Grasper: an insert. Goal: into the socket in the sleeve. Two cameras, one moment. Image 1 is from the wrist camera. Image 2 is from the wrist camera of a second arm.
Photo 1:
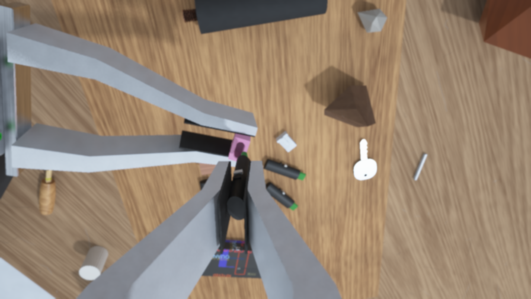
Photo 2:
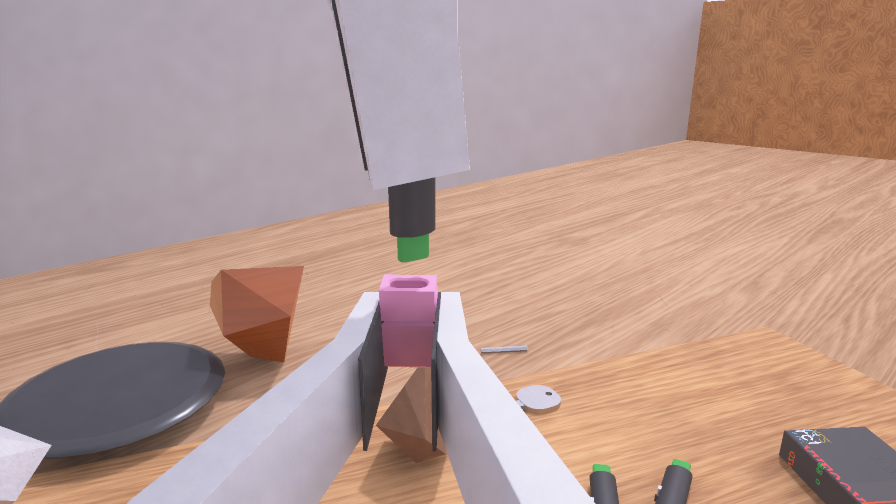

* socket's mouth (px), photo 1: [238, 150]
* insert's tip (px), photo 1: [245, 158]
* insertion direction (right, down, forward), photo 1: [0.01, -0.42, 0.91]
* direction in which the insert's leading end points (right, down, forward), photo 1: [0.03, -0.44, 0.90]
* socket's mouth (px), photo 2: [408, 282]
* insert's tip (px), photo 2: [413, 258]
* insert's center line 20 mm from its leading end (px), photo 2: [412, 184]
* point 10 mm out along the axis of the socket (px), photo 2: [406, 247]
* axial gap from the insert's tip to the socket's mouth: 4.9 mm
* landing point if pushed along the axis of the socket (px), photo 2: [414, 274]
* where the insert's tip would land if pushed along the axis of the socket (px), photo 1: [246, 154]

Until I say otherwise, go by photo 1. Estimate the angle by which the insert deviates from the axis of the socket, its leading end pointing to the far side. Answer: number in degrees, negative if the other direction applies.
-1

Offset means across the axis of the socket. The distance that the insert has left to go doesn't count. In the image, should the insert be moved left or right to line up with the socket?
Left

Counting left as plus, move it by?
4.1 mm

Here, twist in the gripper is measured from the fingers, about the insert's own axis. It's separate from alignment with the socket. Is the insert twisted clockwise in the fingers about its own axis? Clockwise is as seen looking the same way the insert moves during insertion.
no

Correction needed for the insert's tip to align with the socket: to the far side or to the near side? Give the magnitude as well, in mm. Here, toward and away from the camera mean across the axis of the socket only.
near side, 1.6 mm

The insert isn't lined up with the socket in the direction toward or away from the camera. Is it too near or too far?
Too far

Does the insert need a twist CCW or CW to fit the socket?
It needs a 30° twist CW.

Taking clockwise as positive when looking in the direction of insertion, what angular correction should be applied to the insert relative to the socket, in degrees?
30°

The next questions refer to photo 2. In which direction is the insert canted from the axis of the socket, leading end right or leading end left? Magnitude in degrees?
left, 1 deg
